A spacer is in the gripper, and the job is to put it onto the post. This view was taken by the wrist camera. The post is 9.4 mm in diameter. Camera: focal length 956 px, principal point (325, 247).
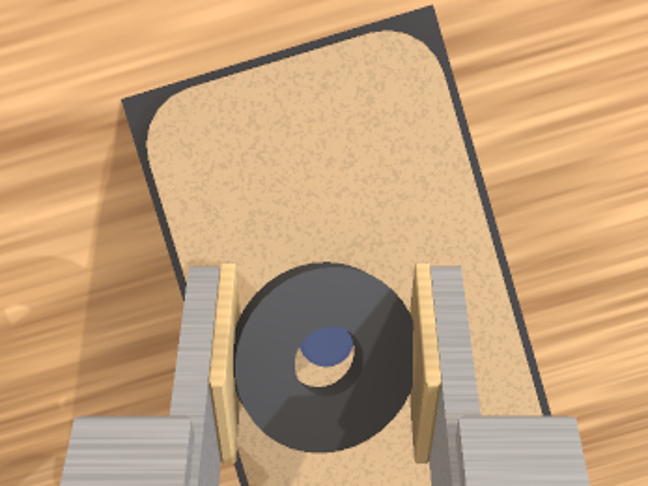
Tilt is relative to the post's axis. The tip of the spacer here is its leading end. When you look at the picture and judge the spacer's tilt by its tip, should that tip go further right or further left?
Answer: The tip should go further right.

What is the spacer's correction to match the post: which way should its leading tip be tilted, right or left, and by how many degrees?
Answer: Right, 16.2 degrees

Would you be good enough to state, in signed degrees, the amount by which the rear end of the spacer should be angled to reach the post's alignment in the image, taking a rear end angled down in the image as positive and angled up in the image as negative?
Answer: -5.8°

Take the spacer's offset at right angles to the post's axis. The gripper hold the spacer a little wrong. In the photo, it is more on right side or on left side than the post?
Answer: Left side
